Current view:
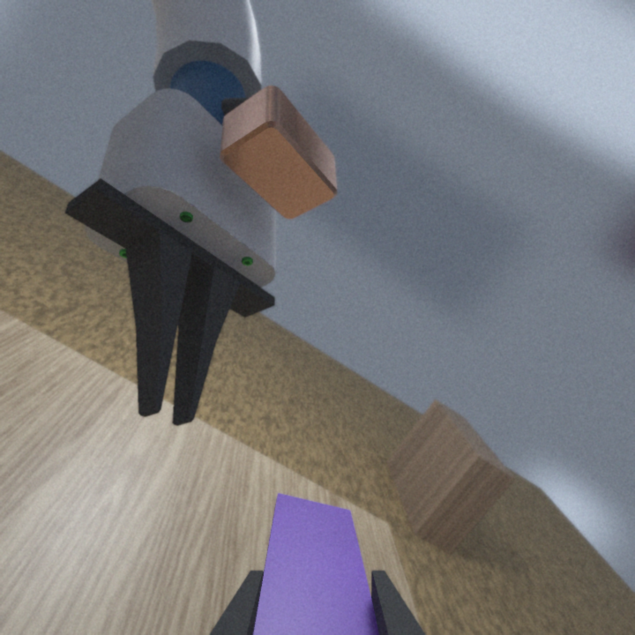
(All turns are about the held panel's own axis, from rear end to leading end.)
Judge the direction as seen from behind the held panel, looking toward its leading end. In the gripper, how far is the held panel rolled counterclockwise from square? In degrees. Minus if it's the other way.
-13.8
